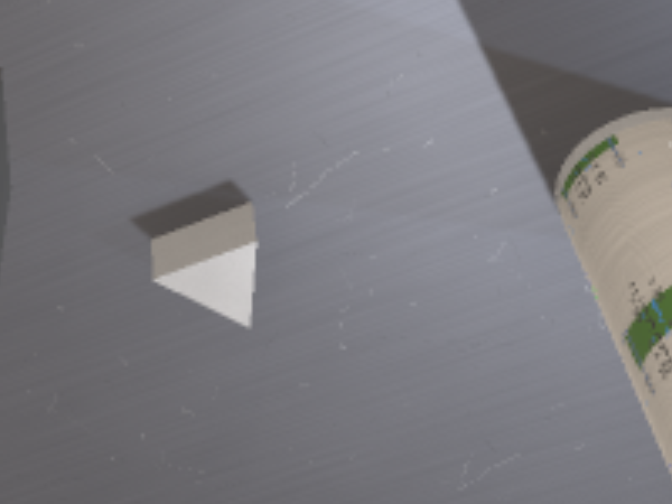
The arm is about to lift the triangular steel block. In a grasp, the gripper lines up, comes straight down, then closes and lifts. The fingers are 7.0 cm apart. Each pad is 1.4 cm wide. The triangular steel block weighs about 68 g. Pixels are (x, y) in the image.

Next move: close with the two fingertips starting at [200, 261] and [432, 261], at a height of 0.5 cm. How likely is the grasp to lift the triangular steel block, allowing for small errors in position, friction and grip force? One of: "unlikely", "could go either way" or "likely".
unlikely
